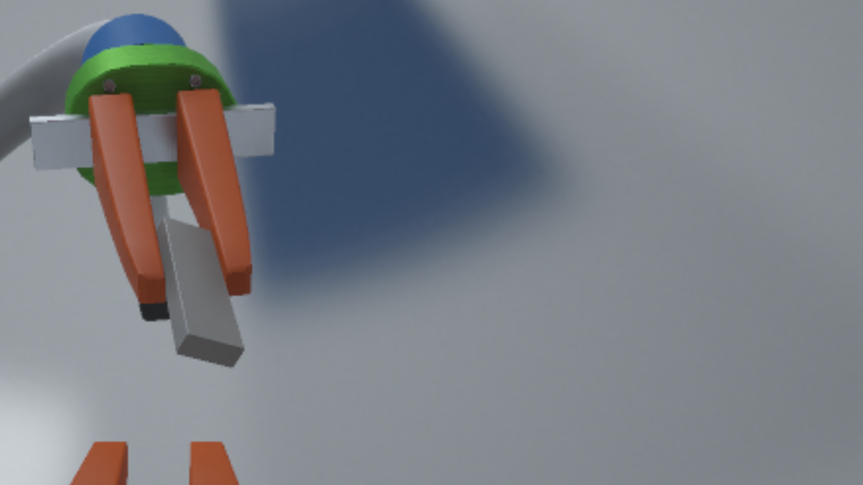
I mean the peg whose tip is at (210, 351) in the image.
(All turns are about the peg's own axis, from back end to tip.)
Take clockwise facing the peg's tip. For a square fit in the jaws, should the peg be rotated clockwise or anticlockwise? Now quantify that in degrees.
25° anticlockwise
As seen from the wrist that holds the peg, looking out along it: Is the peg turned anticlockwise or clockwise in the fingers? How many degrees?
25° anticlockwise
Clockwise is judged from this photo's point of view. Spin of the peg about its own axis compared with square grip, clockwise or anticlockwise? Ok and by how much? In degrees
25° clockwise
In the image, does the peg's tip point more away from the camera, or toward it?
toward
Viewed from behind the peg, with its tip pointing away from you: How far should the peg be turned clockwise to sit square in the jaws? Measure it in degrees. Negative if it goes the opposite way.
25
